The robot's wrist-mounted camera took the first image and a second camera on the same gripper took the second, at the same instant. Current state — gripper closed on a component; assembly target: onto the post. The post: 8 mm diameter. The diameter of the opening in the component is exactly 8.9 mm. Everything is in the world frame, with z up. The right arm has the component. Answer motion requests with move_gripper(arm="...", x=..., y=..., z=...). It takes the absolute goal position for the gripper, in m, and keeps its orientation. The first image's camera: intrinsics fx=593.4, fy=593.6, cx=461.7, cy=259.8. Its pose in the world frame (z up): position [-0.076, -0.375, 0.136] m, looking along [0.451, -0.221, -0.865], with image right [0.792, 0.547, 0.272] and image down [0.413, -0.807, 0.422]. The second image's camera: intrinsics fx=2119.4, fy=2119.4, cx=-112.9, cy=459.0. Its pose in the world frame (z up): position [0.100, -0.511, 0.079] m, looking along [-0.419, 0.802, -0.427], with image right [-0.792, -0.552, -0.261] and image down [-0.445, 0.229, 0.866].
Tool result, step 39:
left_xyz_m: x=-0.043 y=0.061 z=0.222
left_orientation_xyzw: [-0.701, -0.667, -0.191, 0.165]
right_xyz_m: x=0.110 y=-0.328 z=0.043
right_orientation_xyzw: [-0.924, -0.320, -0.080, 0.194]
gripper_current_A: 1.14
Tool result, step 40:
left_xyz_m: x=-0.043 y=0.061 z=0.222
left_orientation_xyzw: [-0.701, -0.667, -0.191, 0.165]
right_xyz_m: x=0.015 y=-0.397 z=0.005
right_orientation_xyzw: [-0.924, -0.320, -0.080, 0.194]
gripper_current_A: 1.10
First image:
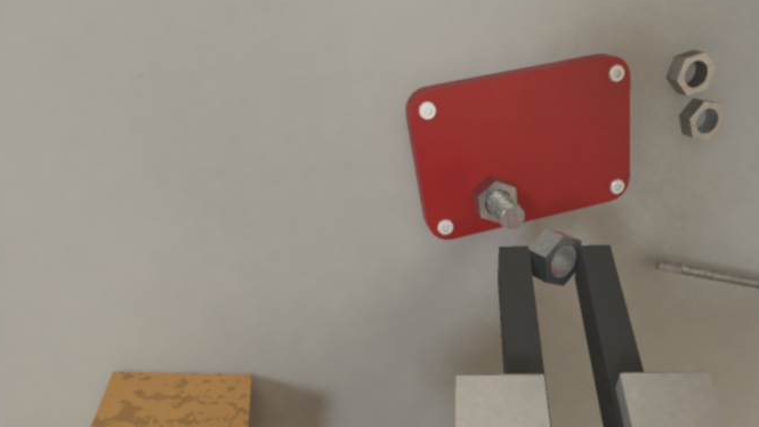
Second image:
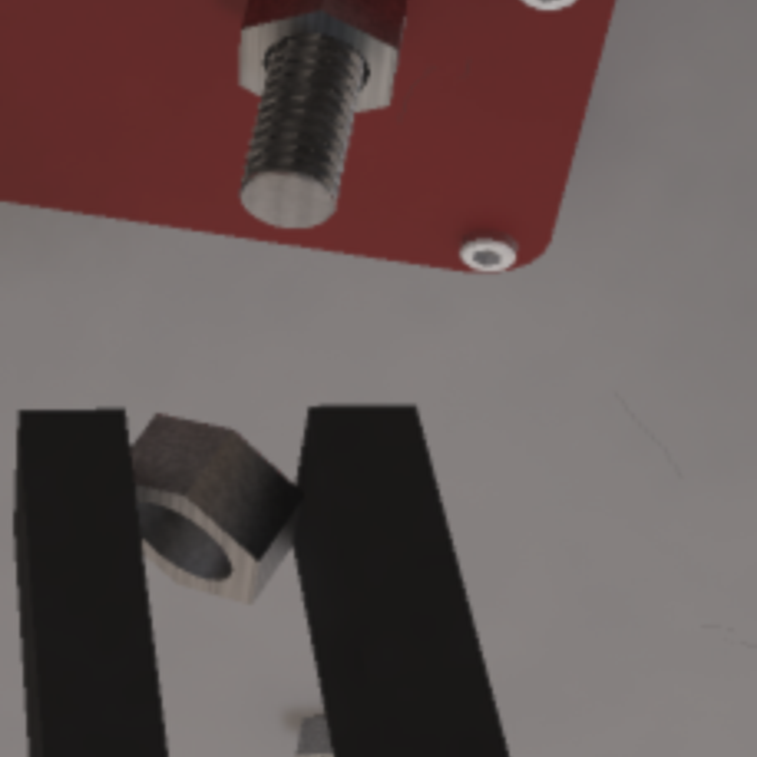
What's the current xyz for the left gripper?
x=-0.043 y=0.061 z=0.222
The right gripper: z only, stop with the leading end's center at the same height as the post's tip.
move_gripper(arm="right", x=0.015, y=-0.397, z=-0.020)
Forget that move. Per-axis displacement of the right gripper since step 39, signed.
x=-0.095 y=-0.069 z=-0.038
